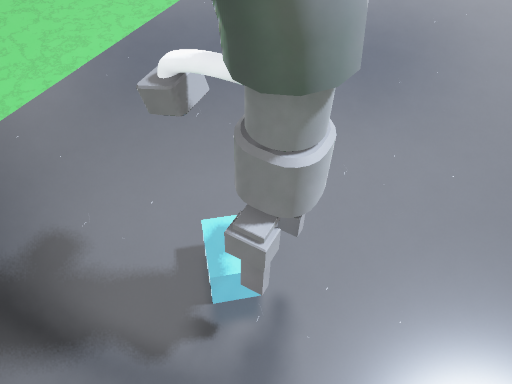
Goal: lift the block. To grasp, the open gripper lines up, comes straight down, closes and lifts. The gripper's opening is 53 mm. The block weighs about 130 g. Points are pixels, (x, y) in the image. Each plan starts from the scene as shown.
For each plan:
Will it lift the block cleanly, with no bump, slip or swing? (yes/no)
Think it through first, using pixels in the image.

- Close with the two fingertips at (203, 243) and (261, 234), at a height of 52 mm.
Way in: clear.
Between the pads: nothing. They close 4 mm short of it.
Answer: no

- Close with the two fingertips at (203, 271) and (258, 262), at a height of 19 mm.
Way in: clear.
The fingers overlap it by 29 mm from their tips.
Width at the pads: 45 mm
Once gripped, the pads press on it head-on.
Weight: about 130 g
Center of mass: (231, 257), 7 mm horizontally from the middle of where it's gripped
The pads can hold that.
Answer: yes

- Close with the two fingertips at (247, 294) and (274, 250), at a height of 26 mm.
Way in: clear.
The fingers overlap it by 22 mm from their tips.
They meet a corner or a slope.
That's too steep for friction to hold.
Answer: no

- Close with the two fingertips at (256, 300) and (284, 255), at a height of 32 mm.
Way in: clear.
The fingers overlap it by 16 mm from their tips.
They only catch its edge, so the first finger pushes it aside.
Answer: no

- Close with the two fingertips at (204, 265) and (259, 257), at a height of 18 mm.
Way in: clear.
The fingers overlap it by 30 mm from their tips.
Width at the pads: 45 mm
Once gripped, the pads press on it head-on.
Weight: about 130 g
Center of mass: (231, 257), 1 mm horizontally from the middle of where it's gripped
The pads can hold that.
Answer: yes
